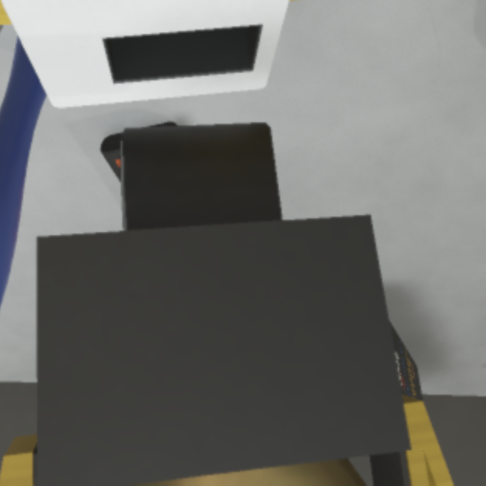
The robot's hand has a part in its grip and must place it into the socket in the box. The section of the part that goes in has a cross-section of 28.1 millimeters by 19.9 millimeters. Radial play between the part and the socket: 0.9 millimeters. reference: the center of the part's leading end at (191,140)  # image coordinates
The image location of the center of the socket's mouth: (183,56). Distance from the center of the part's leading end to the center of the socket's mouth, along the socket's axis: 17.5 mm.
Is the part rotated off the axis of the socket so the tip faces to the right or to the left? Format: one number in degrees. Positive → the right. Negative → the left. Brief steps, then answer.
Tip at (191,140)
50 mm back along its center line: (214,412)
If it were straight, that would be at (220,411)
The difference has a component of 5.8 px to the left
At about 5.73 px/mm, that's 5.8 / 5.73 = 1.0 mm
Its back end leans asin(1.0 / 50) = 1° that way, so its tip points to the right
So: 1

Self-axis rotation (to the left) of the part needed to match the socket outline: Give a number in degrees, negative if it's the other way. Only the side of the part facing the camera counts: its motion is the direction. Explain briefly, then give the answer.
Across its tip, its midline runs from (123,144) to (256,137)
Matched to the socket, that would run from (124,146) to (257,135)
So it's rolled about 6° to the right
So: 6

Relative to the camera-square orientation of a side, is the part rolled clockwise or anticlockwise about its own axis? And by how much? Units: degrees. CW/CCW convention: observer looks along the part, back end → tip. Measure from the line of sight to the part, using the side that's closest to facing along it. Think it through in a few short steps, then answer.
Across its tip, its midline runs from (123,144) to (256,137)
Square to the camera, that would run from (124,146) to (257,135)
So it's rolled about 8° clockwise
So: clockwise, 8°

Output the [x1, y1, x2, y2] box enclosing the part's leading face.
[122, 122, 265, 158]

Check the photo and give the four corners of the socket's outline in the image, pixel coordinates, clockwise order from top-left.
(104,38), (260,25), (251,70), (115,83)

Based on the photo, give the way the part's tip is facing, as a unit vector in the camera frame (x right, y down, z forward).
[-0.09, -0.93, 0.36]

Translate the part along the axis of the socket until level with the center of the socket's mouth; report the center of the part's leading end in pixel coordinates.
(182,61)
